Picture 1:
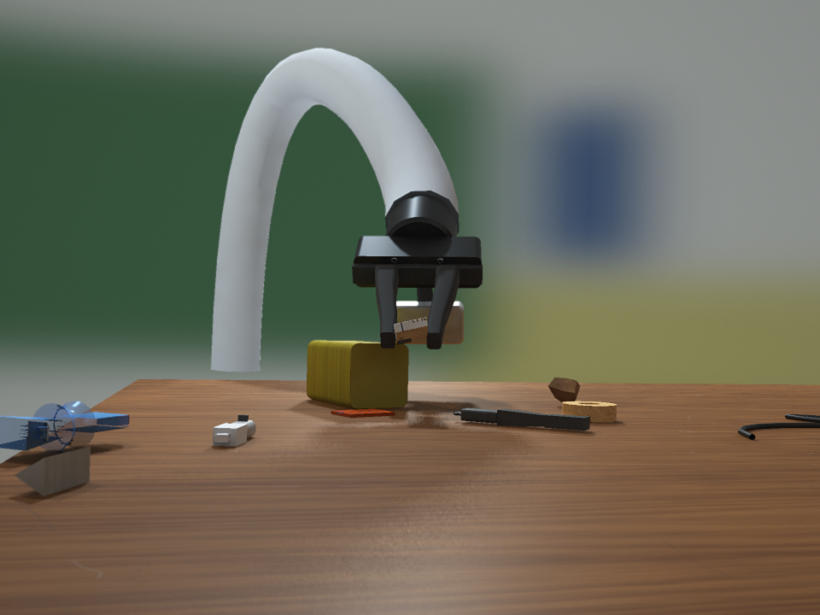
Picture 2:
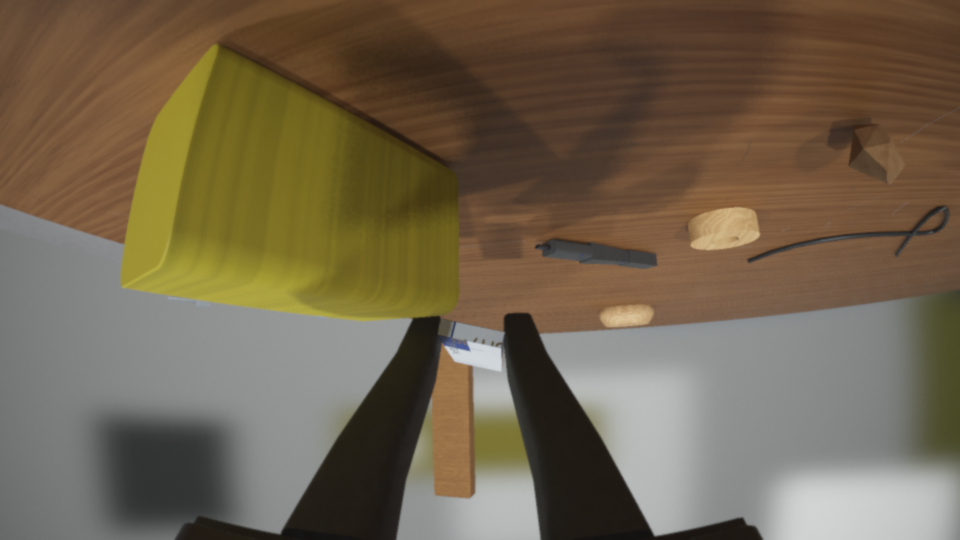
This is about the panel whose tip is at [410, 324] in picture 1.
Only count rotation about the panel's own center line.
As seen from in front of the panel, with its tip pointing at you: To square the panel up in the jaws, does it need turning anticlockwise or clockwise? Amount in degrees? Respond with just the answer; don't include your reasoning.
clockwise, 13 deg
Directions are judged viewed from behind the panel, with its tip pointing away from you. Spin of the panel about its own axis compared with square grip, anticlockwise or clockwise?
clockwise
